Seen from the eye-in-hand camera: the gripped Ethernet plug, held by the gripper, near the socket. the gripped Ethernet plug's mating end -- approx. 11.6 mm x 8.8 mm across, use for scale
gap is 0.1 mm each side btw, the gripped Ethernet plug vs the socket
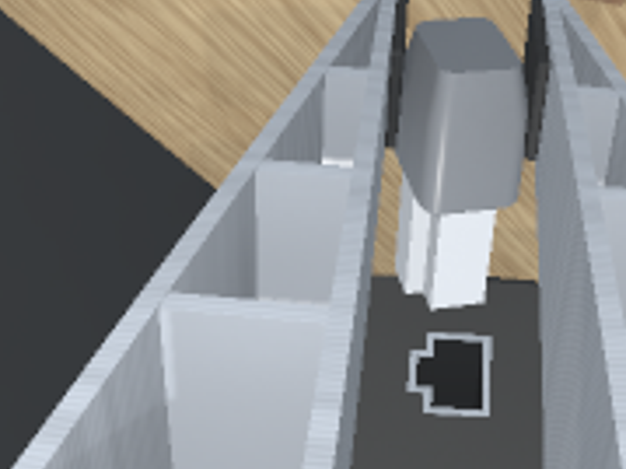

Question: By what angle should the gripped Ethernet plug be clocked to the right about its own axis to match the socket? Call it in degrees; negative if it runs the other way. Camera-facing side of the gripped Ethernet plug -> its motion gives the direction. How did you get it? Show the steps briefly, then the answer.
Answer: Across its tip, its midline runs from (408, 281) to (477, 272)
Matched to the socket, that would run from (407, 274) to (478, 279)
So it's rolled about 18° to the right
=> -18
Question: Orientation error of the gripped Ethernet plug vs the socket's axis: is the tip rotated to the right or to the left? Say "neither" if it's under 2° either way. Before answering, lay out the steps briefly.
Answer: Tip at (443, 277)
30 mm back along its center line: (465, 62)
If it were straight, that would be at (460, 86)
The difference has a component of 3.1 px to the right
At about 9.35 px/mm, that's 3.1 / 9.35 = 0.3 mm
Its tail end leans asin(0.3 / 30) = 1° that way, so its tip points to the left
=> neither
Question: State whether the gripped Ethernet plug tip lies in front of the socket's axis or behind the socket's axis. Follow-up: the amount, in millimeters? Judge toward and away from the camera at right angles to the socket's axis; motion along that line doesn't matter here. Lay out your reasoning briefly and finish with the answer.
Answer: Tip at (443, 277), socket at (457, 373)
Gap along the axis ≈ 20.4 mm
Pushed straight in, it lands at (433, 377)
Its miss has a component of 6.2 px toward the viewer
Scale that way ≈ 5.86 px/mm
Offset = 6.2 / 5.86 = 1.1 mm
=> In front, 1.1 mm
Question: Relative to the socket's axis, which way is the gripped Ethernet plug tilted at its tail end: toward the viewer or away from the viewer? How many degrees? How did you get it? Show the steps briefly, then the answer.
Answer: Tip at (443, 277)
30 mm back along its center line: (465, 62)
If it were straight, that would be at (460, 86)
The difference has a component of 27.0 px away from the viewer
At about 5.8 px/mm, that's 27.0 / 5.8 = 4.7 mm
Its tail end leans asin(4.7 / 30) = 9° that way, so its tip points toward the viewer
=> Away, 9°
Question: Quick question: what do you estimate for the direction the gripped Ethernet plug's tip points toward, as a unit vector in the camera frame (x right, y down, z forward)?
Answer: [-0.03, 0.82, 0.57]
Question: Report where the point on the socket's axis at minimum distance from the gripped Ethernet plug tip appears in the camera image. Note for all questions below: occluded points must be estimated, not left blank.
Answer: (469, 273)
